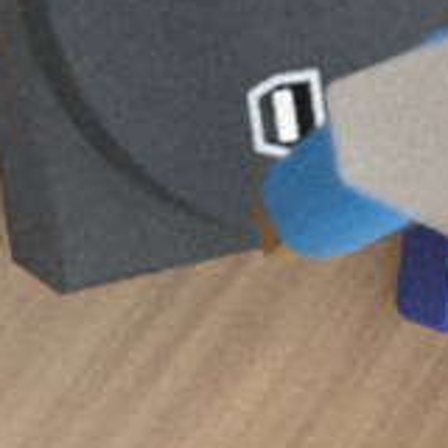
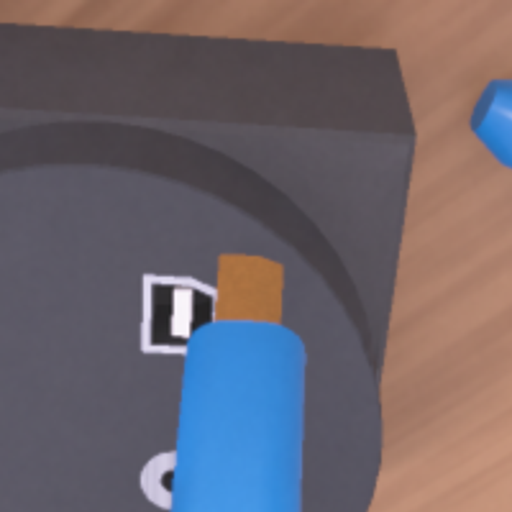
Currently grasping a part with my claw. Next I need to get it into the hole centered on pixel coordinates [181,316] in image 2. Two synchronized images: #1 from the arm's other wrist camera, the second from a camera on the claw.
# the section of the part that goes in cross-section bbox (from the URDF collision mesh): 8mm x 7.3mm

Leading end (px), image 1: (285, 227)
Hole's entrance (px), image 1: (288, 115)
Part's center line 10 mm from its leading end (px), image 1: (316, 206)
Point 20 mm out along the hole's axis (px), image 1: (356, 116)
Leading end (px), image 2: (250, 280)
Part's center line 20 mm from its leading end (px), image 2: (242, 410)
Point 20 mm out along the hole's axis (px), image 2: (173, 393)
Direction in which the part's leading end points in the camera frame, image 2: [0.06, -0.84, 0.54]
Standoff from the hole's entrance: 13.8 mm
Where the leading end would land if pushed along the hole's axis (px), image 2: (252, 232)
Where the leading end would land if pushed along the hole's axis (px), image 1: (242, 217)
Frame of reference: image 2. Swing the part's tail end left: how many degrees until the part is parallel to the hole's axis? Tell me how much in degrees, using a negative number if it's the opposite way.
-1
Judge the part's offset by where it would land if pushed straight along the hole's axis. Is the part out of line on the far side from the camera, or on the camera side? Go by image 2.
On the camera side, 12.0 mm.
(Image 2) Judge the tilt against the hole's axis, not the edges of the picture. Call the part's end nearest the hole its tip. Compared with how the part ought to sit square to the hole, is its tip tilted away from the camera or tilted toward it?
Toward it
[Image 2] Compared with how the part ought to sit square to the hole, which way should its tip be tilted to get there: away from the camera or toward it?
Away from the camera
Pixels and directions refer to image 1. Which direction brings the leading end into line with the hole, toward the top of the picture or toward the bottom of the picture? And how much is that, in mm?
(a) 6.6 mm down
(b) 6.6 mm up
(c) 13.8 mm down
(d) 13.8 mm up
d
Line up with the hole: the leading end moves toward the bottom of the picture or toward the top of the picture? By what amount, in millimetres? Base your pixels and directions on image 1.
13.8 mm up
